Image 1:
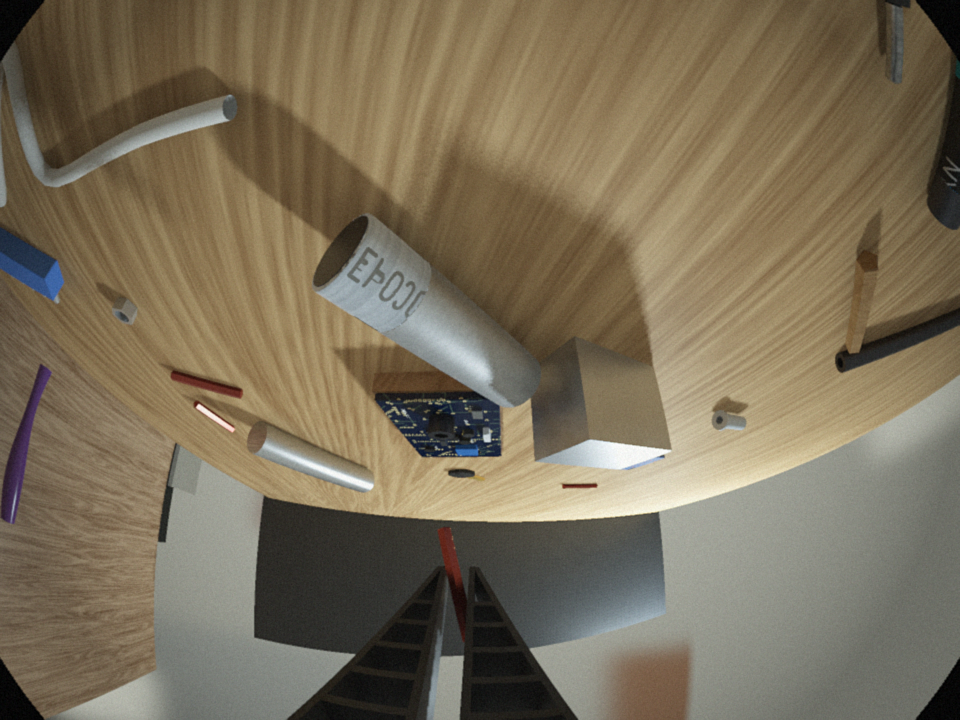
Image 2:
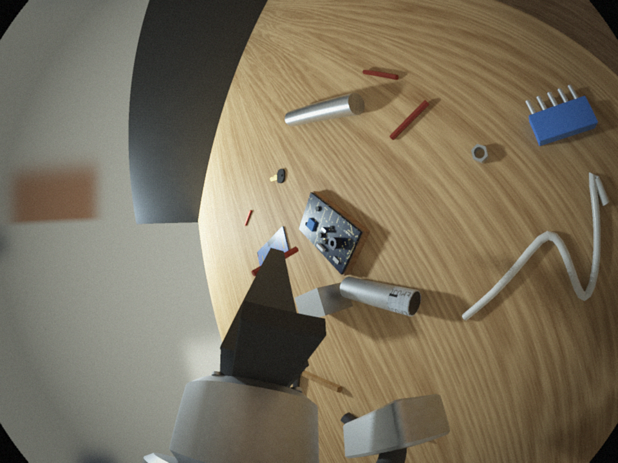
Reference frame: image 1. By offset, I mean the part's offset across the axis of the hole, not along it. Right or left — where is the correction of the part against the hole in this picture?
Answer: Left
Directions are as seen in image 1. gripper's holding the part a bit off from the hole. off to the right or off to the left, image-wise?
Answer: to the right
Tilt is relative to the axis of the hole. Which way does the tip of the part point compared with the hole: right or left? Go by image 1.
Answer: Left
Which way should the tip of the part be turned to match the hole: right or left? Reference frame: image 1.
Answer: Right
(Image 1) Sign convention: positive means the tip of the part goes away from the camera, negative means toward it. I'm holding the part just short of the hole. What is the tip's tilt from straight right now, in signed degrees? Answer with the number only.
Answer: 17.3
